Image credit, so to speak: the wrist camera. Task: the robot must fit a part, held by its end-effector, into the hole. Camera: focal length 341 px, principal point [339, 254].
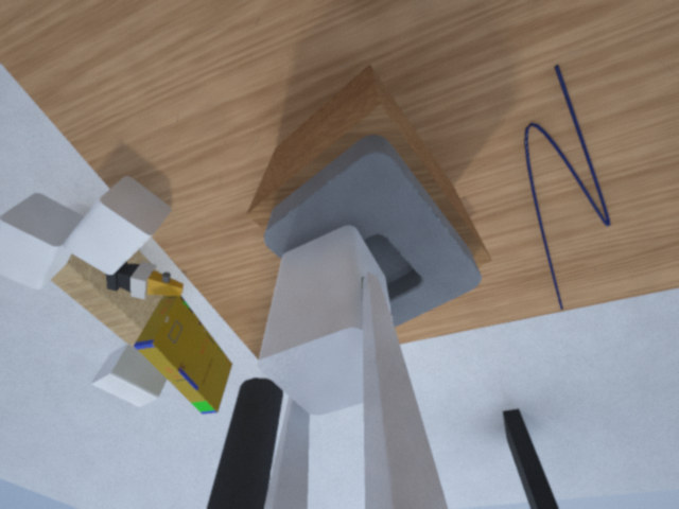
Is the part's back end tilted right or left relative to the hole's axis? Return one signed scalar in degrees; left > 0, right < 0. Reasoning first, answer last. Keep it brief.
Tip at [334, 269]
50 mm back along its center line: [333, 348]
If it were straight, that would be at [330, 352]
The difference has a component of 2.6 px right
At about 2.52 px/mm, that's 2.6 / 2.52 = 1.0 mm
Its back end leans asin(1.0 / 50) = 1° that way, so its tip points left
Final answer: -1

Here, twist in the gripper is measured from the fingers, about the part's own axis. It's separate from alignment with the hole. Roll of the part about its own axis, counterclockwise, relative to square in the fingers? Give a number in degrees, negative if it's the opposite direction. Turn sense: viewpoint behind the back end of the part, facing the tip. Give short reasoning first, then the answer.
Across its tip, its midline runs from [300, 283] to [371, 253]
Square in the fingers, that would run from [315, 295] to [356, 240]
So it's rolled about 32° clockwise
Final answer: -32

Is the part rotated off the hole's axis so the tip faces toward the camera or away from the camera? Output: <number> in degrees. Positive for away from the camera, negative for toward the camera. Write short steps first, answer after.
If it were straight, the part would be seen about 41° from end-on
It's seen about 39° from end-on
Its back end leans 41 - 39 = 2° toward the camera, so its tip points away from the camera
Final answer: 2

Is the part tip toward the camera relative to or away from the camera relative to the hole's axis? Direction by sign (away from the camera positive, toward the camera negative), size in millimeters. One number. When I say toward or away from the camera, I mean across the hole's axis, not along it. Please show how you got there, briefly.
Tip at [334, 269], hole at [370, 278]
Gap along the axis ≈ 2.8 mm
Pushed straight in, it lands at [334, 265]
Its miss has a component of 12.8 px toward the camera
Scale that way ≈ 1.42 px/mm
Offset = 12.8 / 1.42 = 9.0 mm
Final answer: -9.0

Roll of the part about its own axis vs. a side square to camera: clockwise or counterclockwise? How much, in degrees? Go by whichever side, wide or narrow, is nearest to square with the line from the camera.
counterclockwise, 29°

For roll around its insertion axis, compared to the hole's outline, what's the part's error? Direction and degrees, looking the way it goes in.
Clockwise 12°

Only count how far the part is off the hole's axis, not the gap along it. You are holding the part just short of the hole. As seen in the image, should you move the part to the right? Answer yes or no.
Yes

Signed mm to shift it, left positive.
-18.3 mm
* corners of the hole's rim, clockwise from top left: [313, 273], [379, 231], [425, 282], [362, 315]
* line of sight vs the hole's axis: 43°
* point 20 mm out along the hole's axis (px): [372, 306]
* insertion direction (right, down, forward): [0.02, -0.62, 0.78]
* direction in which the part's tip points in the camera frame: [0.00, -0.59, 0.81]
